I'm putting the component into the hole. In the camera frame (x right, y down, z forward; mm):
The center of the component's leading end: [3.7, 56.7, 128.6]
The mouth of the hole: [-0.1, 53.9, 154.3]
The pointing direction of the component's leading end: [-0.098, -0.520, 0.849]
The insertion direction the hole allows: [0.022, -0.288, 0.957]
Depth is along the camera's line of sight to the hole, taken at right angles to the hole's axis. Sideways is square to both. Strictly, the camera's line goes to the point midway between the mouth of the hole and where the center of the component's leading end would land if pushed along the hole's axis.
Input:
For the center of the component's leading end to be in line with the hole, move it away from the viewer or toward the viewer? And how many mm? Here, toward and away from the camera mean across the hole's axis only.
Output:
Away, 4.7 mm

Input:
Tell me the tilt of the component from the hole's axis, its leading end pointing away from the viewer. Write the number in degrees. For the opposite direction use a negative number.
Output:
-15

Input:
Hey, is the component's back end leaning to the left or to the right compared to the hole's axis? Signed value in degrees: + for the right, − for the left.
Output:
+7

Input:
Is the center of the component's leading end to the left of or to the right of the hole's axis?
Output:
Right
